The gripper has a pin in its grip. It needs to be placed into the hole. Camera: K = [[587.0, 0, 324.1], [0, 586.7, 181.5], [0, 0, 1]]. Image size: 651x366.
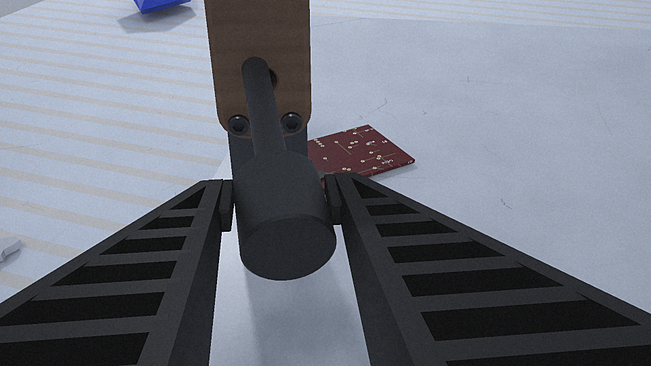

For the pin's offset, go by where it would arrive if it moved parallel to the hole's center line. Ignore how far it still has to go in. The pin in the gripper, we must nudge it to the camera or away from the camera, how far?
Away from the camera, 3.9 mm.
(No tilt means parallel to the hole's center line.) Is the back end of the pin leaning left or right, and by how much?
Right, 6°
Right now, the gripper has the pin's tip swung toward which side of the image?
Left
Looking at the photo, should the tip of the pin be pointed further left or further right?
It should be pointed further right.
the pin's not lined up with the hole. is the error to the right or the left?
to the left
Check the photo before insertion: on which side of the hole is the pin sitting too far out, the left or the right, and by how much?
The left, 1.9 mm
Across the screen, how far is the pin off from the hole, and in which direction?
1.9 mm to the left
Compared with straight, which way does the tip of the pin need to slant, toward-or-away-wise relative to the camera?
Away from the camera
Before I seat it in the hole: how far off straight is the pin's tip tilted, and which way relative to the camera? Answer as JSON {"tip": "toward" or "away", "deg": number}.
{"tip": "toward", "deg": 8}
